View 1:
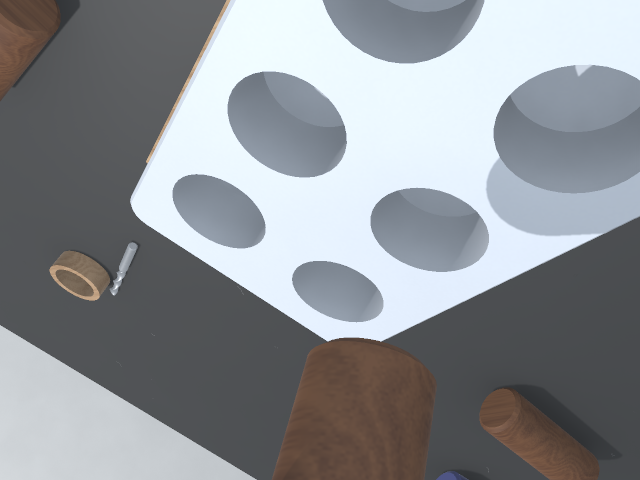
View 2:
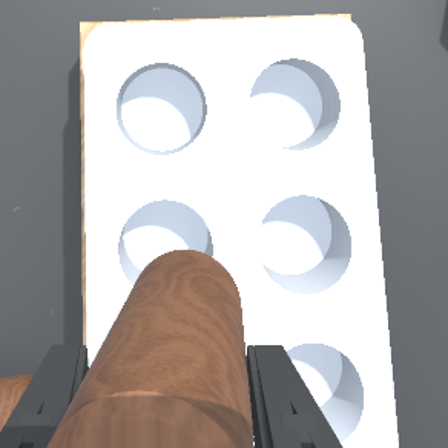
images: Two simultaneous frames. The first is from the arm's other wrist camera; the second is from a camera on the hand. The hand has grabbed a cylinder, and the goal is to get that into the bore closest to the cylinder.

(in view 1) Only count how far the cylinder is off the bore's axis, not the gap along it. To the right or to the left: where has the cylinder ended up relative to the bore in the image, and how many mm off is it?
To the left, 2.6 mm
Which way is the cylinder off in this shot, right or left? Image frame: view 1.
It's off to the left.
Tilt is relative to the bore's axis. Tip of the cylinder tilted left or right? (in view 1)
Left
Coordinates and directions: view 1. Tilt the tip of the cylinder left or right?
Right
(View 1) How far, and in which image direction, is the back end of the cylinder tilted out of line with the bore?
5° to the right
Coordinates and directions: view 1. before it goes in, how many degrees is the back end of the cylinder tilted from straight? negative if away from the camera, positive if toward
-3°
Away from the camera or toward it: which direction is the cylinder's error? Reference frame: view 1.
Toward the camera.
